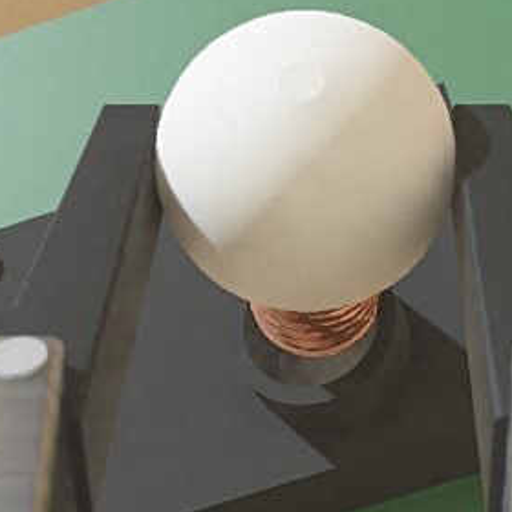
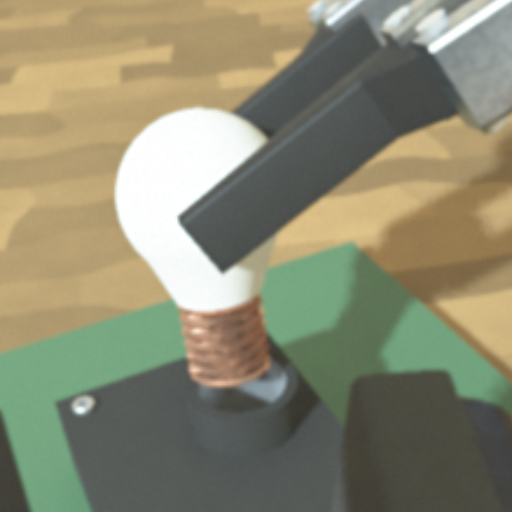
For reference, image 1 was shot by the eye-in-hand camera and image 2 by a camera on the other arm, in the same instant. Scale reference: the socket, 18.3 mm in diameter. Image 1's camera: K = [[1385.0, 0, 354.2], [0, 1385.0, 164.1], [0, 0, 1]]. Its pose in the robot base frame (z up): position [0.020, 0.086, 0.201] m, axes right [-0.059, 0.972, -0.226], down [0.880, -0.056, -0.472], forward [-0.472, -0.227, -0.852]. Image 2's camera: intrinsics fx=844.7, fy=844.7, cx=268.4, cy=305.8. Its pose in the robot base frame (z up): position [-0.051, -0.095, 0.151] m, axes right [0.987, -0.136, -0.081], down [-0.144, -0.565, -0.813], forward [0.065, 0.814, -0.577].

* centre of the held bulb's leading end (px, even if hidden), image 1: (314, 299)
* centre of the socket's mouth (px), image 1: (309, 320)
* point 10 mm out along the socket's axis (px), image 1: (289, 290)
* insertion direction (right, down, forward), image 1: [0.23, 0.47, 0.85]
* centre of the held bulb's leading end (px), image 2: (230, 369)
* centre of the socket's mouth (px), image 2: (241, 382)
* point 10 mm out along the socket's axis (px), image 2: (236, 343)
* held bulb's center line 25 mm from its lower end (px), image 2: (212, 254)
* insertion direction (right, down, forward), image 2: [0.08, 0.81, 0.58]
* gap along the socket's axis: 2.8 mm
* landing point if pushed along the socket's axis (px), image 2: (232, 379)
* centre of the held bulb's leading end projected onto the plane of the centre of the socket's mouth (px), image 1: (320, 307)
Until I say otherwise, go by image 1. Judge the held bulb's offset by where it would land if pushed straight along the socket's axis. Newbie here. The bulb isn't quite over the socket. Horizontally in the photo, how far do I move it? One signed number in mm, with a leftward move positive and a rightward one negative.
+1.4 mm
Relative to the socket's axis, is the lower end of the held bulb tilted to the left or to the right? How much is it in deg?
left, 13°
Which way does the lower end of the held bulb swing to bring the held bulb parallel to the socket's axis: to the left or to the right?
right
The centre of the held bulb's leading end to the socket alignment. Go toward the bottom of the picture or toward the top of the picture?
down
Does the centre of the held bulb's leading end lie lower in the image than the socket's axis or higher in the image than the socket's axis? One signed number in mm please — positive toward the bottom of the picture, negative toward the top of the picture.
-1.7
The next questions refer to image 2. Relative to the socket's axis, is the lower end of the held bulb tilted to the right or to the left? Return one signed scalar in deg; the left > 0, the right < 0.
-1
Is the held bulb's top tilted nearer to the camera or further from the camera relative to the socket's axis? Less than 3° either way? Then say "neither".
further
